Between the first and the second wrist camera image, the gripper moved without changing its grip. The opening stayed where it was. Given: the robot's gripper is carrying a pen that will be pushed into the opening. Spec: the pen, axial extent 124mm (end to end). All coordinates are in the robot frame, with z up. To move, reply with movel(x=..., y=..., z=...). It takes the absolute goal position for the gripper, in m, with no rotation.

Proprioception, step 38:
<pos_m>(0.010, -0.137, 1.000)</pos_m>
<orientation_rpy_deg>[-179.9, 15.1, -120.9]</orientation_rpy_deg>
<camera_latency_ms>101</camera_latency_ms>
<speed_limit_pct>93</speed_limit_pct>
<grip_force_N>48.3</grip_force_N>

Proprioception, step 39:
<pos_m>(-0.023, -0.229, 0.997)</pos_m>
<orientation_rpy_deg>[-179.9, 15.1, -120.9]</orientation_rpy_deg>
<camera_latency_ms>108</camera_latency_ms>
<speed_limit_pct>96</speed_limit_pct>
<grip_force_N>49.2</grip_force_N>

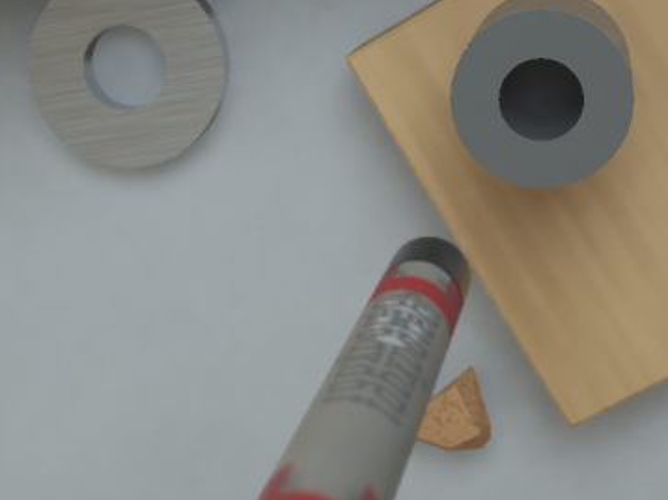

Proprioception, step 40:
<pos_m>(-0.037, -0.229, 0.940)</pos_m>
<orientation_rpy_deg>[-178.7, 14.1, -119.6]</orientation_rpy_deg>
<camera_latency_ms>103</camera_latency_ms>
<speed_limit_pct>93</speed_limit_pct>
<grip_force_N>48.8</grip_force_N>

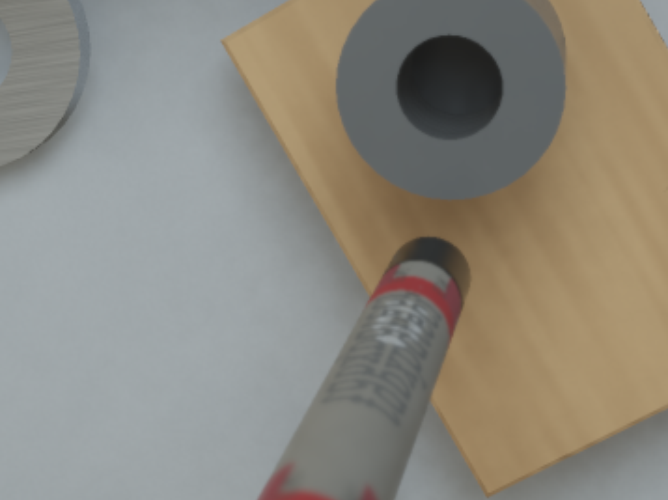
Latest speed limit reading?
93%
